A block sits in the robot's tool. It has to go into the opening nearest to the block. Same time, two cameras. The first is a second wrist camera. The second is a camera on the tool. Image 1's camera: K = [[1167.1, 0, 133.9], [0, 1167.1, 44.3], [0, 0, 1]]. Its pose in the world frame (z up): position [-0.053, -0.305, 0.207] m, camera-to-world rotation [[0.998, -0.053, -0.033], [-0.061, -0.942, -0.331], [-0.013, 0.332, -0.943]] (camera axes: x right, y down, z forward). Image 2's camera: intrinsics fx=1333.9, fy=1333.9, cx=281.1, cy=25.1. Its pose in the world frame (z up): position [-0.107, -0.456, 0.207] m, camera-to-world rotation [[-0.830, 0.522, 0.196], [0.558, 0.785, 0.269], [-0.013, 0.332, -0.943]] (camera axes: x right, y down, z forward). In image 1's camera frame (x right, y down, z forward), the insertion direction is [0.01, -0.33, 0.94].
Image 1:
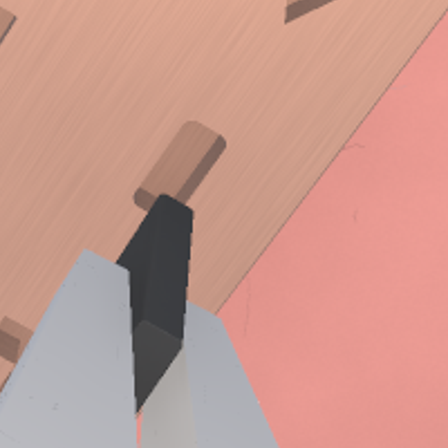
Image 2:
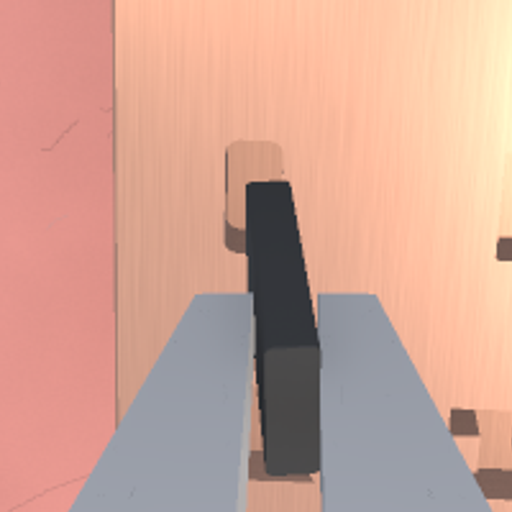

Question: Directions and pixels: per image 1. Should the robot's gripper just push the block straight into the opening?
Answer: No. Tilt the block's tail end 4 deg to the right and 3 deg further from the camera, pivoting on its tip. Turn it 2 deg clockwise, as seen from its tail end. Move the block 5 mm to the right and 2 mm nearer to the camera. Then guide it straight in.
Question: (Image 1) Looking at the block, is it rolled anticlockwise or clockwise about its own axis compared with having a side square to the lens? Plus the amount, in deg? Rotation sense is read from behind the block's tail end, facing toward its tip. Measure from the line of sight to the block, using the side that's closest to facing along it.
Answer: Clockwise, 22 deg
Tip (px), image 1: (151, 242)
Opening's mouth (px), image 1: (179, 171)
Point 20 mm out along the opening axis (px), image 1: (182, 230)
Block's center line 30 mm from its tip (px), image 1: (134, 349)
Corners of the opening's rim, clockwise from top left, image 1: (188, 116), (230, 141), (170, 225), (128, 201)
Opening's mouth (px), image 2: (253, 197)
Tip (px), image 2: (268, 235)
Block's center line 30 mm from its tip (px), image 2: (287, 372)
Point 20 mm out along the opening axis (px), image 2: (247, 268)
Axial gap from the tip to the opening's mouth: 19 mm
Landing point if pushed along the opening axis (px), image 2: (271, 170)
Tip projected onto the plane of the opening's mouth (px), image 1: (151, 184)
